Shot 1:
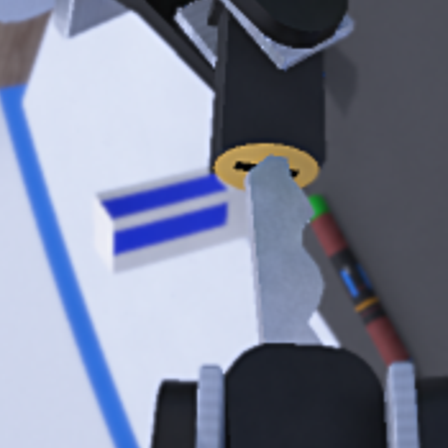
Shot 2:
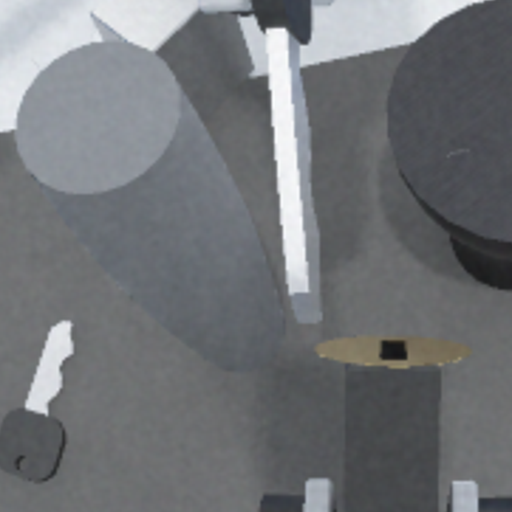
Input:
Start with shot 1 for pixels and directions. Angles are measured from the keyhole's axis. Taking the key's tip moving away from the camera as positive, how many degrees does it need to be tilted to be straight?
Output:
-5°
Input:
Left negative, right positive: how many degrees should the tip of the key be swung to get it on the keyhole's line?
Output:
6°
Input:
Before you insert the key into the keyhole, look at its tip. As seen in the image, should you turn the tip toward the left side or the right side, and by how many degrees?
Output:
The right side, 6 degrees
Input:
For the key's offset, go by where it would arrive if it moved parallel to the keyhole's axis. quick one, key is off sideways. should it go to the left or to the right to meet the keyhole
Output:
to the left
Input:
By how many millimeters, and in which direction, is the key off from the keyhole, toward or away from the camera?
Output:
7.5 mm toward the camera
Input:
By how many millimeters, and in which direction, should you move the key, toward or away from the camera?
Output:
7.5 mm away from the camera
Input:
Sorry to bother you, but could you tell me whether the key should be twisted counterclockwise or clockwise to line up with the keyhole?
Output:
Counterclockwise
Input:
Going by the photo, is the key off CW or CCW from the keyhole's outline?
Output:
It's off 5° CW.
